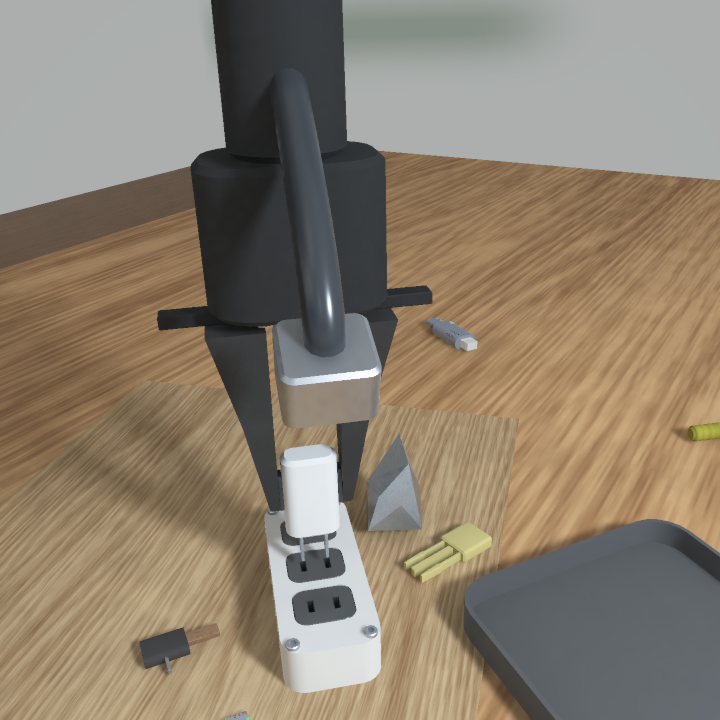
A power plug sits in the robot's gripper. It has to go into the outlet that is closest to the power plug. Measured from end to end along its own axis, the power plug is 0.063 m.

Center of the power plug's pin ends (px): (314,555)
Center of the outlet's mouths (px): (315,564)
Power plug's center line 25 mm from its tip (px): (312,516)
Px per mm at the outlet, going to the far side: 1.3
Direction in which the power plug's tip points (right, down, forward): [0.03, 0.90, 0.43]

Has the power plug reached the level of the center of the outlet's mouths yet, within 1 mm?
No
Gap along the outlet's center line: 0.58 cm
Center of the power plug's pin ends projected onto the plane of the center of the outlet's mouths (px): (315,564)
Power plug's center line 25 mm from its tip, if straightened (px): (312,516)
